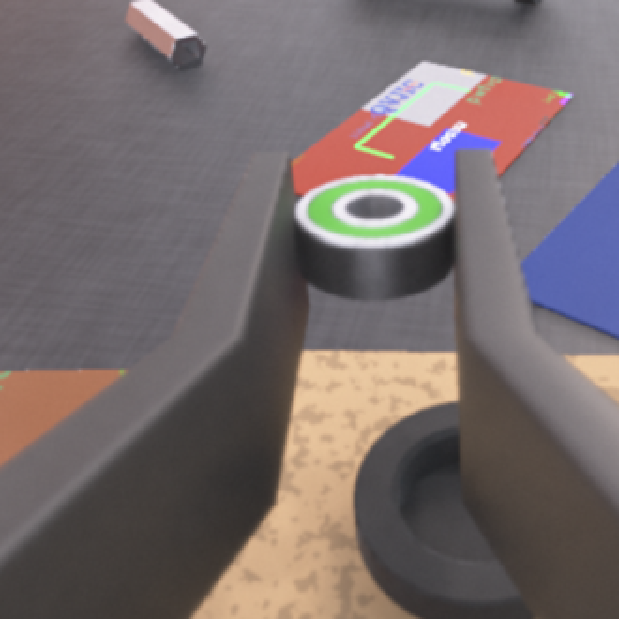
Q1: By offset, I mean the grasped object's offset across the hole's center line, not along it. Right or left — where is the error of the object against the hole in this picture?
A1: Left

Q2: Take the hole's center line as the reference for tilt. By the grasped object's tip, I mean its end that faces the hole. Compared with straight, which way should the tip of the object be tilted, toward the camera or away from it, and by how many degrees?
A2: Away from the camera, 9°

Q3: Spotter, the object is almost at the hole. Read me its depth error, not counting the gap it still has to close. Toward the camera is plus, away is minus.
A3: -11.2 mm
